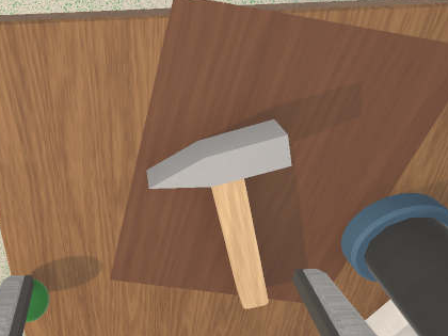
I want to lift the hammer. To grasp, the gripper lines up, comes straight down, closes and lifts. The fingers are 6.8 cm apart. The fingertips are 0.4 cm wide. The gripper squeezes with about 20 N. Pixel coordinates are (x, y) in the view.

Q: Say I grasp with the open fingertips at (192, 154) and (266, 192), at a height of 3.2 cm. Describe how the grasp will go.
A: The fingers miss it, and close on air.
